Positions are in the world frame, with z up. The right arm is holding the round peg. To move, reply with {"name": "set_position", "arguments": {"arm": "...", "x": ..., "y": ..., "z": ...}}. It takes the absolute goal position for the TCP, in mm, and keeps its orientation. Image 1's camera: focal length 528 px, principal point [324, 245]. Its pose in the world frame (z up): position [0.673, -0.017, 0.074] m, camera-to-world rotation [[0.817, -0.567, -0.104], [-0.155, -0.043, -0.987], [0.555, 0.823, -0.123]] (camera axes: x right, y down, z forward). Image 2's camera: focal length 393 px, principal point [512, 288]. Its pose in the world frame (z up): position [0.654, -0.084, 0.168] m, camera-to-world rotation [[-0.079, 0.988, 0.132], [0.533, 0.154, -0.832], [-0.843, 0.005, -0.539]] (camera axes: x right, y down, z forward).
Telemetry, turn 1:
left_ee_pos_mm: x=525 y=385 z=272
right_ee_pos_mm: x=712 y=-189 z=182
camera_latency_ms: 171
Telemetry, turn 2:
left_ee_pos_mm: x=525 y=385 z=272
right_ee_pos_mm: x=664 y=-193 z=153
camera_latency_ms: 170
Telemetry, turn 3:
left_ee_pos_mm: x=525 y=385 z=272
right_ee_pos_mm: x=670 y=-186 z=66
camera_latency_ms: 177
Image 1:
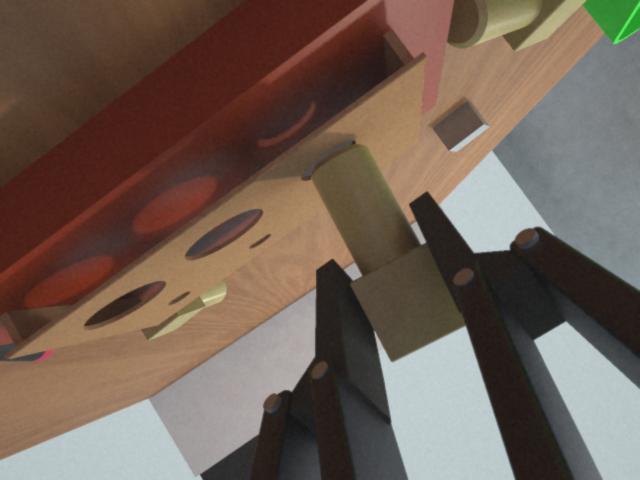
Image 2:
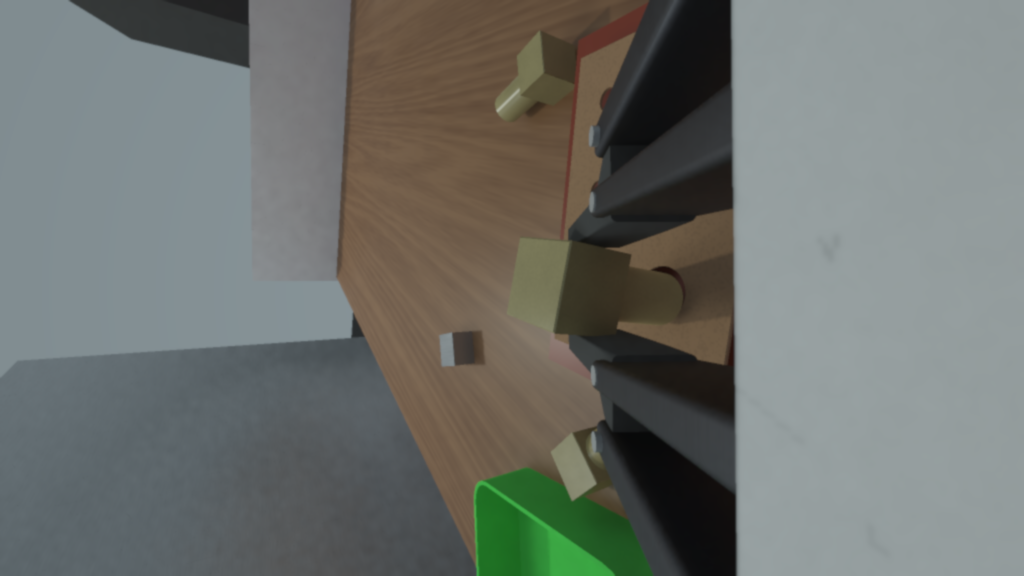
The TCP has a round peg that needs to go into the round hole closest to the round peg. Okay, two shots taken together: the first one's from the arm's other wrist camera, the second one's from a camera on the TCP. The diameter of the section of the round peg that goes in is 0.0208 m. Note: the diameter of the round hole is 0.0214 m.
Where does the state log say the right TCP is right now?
x=670 y=-186 z=66
